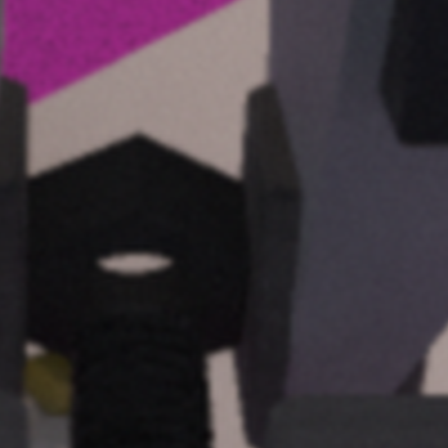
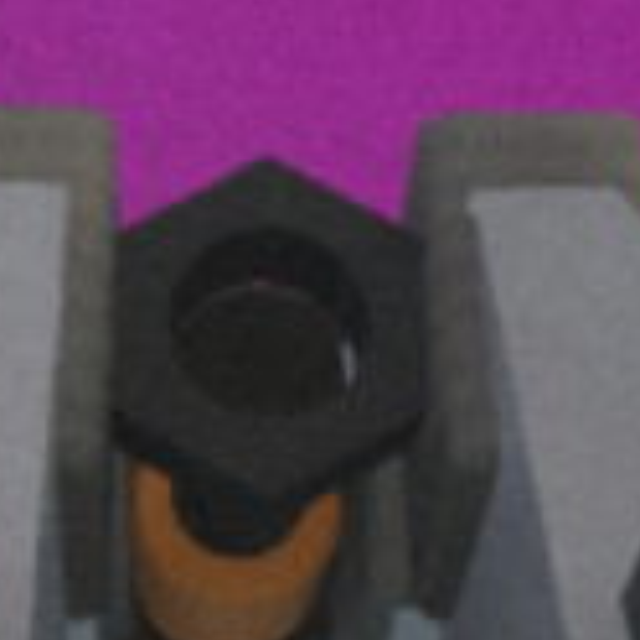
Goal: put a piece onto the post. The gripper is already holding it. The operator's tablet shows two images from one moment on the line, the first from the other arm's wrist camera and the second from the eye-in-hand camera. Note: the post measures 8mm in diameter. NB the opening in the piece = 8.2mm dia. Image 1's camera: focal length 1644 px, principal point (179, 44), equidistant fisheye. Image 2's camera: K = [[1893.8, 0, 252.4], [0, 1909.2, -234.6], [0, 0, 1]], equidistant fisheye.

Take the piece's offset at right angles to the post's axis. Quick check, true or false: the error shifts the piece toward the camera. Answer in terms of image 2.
True
